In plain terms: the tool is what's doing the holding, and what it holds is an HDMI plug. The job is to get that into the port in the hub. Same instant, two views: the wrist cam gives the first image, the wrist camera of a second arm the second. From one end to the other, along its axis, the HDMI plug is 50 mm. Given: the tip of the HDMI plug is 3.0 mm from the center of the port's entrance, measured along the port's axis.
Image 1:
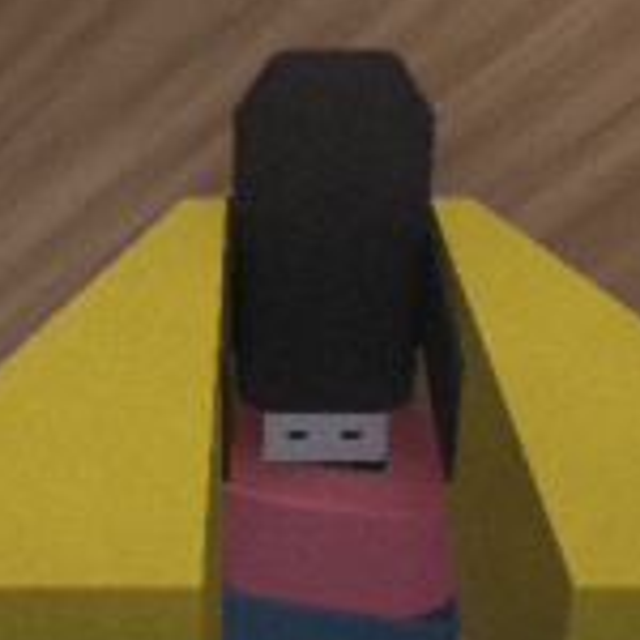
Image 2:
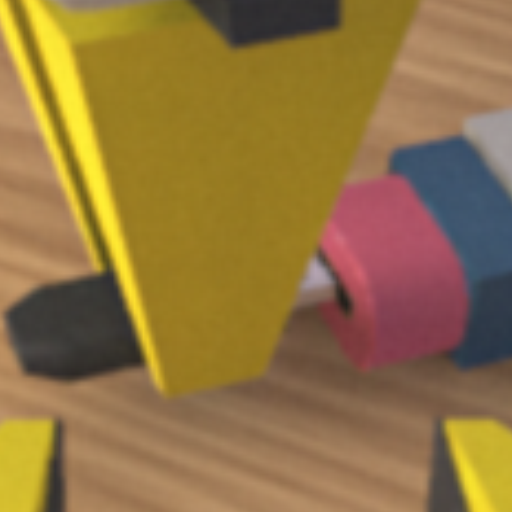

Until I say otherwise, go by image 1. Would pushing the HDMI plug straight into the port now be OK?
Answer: Not yet. Twist the HDMI plug 12 deg clockwise, as seen from its tail end. Shift the HDMI plug 3.2 mm farther from the camera. Then guide it straight in.

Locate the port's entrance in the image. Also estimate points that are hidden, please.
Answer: (326, 451)

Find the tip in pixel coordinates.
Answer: (323, 449)

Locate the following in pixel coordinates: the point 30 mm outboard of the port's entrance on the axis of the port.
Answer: (334, 241)

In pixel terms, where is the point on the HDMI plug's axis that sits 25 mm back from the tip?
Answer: (328, 273)

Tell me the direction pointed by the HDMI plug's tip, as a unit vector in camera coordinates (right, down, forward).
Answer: [0.00, 0.87, 0.50]

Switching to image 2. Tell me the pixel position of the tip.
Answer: (318, 272)

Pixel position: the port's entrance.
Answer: (334, 283)

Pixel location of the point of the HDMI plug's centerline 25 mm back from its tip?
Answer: (170, 306)

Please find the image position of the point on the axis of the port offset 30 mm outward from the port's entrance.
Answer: (158, 324)

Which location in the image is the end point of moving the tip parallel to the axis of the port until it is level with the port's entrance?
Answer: (336, 268)

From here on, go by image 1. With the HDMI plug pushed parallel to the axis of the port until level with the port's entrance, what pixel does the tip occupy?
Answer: (322, 469)
